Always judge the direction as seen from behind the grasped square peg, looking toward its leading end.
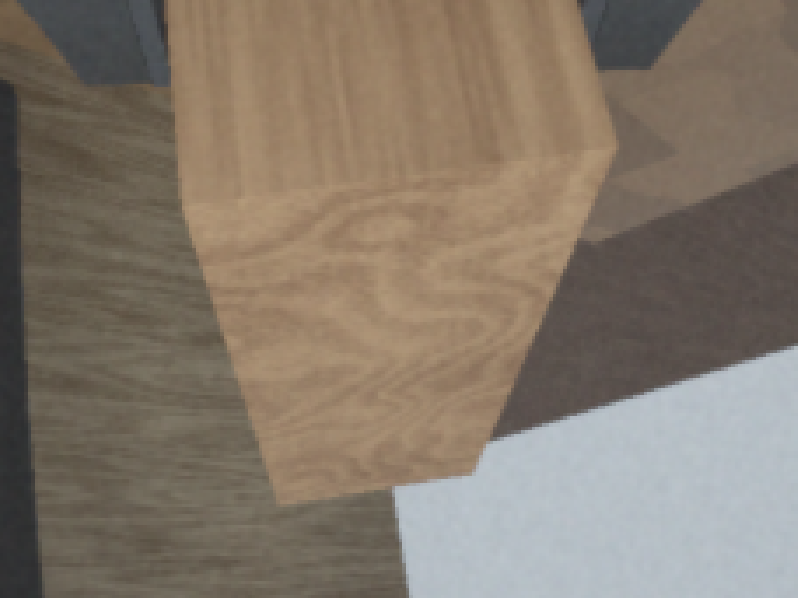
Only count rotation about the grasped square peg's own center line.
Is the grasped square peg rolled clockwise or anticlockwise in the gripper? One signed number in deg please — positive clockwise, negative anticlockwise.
-7
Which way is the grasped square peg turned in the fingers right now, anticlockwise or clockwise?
anticlockwise
